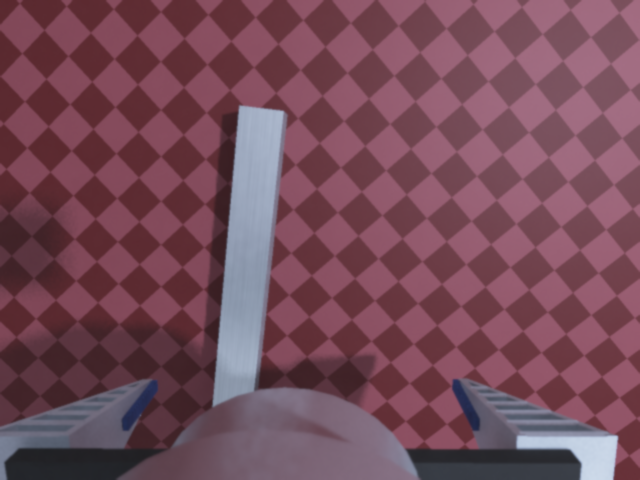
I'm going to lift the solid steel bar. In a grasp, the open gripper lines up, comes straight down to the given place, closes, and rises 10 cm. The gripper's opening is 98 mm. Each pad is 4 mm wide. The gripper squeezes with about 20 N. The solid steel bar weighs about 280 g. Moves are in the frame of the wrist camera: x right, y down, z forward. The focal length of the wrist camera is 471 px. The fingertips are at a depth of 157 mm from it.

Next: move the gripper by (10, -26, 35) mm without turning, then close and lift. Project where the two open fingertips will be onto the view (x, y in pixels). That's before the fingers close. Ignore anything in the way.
(211, 294) and (451, 292)

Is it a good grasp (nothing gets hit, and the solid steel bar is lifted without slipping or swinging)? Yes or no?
Yes

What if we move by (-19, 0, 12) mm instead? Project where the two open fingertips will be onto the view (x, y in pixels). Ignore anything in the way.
(116, 374) and (388, 373)

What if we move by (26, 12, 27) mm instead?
(247, 392) and (498, 392)
